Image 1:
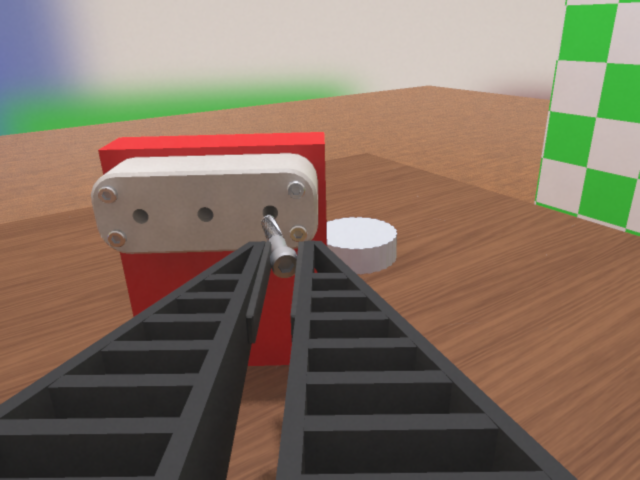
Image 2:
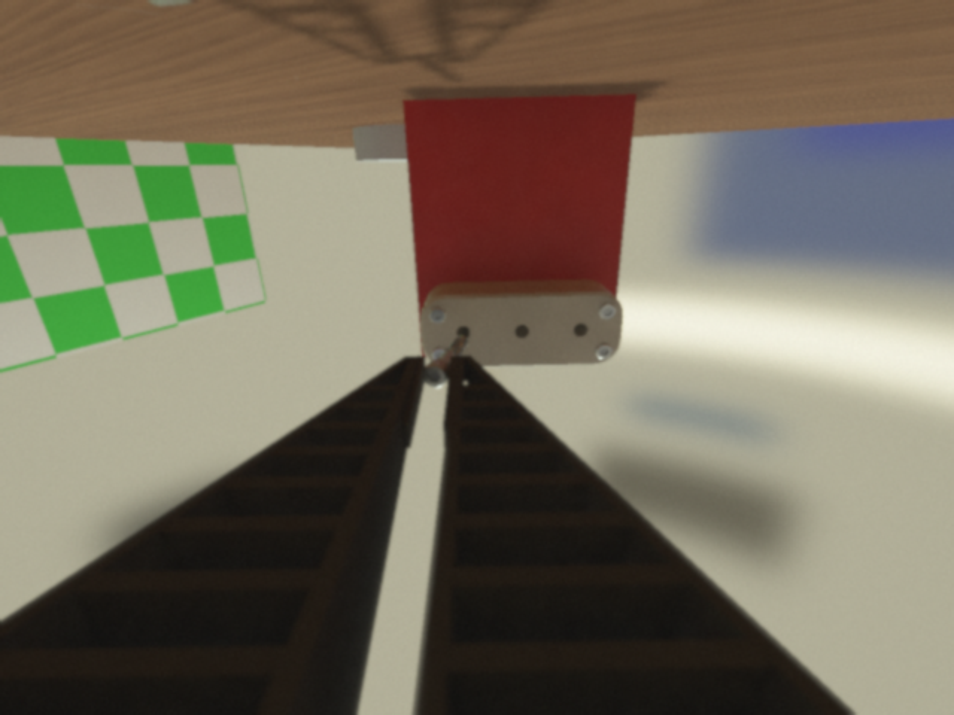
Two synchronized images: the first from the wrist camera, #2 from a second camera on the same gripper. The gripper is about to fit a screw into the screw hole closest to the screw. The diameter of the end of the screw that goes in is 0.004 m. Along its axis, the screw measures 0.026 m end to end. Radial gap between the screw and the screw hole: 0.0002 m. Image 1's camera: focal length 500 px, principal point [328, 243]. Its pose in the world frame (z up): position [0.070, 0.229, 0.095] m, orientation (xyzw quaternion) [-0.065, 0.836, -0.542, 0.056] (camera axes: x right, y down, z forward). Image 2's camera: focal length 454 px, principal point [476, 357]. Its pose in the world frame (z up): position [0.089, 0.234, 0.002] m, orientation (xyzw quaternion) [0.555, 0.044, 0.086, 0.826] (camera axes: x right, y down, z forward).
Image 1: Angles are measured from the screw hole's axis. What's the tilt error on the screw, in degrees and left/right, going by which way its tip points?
13° left
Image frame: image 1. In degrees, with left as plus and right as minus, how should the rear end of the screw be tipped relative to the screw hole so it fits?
+13°
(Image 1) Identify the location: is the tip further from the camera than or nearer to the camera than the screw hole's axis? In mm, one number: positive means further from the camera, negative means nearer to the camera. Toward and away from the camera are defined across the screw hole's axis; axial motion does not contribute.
0
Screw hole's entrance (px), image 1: [270, 212]
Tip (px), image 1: [268, 222]
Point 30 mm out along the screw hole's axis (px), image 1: [258, 261]
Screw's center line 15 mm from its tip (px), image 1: [277, 245]
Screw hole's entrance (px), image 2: [463, 332]
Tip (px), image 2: [462, 341]
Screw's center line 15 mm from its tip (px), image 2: [447, 360]
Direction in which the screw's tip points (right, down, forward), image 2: [0.23, -0.36, 0.90]
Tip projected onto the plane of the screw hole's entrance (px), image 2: [462, 332]
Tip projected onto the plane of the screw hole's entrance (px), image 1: [270, 212]
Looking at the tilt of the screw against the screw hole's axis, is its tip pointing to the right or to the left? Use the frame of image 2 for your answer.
Right
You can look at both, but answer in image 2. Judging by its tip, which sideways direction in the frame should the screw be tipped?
Left
